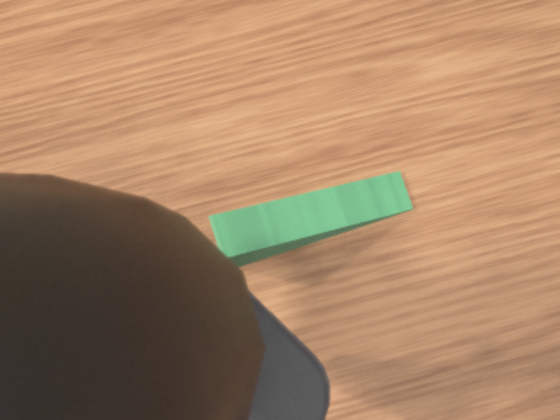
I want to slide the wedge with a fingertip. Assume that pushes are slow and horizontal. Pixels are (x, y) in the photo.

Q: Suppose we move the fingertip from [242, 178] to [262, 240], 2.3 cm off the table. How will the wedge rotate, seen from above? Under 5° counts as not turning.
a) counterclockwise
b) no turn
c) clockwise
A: a
